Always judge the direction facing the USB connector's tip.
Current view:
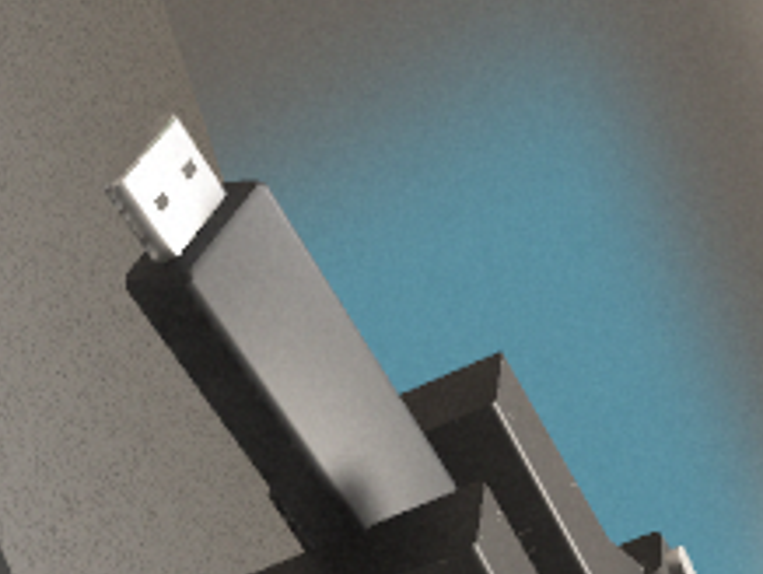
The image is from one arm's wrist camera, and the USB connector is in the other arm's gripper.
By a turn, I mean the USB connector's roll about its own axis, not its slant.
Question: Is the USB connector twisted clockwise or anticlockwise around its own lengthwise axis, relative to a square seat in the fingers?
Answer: Clockwise

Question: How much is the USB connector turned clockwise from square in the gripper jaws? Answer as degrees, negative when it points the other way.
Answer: 30
